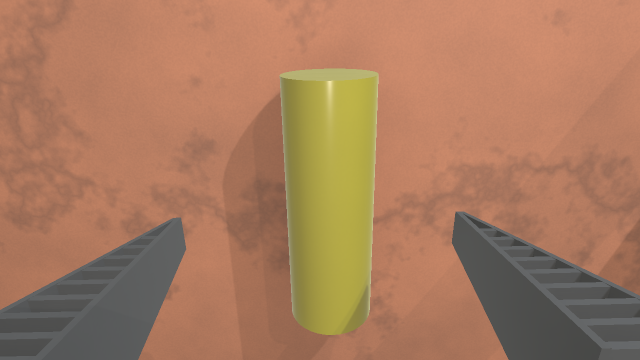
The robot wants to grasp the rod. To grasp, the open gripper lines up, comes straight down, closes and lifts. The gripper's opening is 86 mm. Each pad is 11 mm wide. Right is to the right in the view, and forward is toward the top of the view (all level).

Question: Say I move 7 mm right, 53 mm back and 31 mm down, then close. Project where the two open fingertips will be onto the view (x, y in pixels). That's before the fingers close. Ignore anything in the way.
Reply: [236, 303] and [430, 299]

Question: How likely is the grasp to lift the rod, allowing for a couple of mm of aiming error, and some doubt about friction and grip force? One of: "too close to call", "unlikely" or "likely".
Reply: likely

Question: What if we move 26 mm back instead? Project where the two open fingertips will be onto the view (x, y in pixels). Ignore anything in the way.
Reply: [193, 300] and [443, 294]

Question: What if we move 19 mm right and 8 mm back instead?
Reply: [246, 254] and [509, 248]
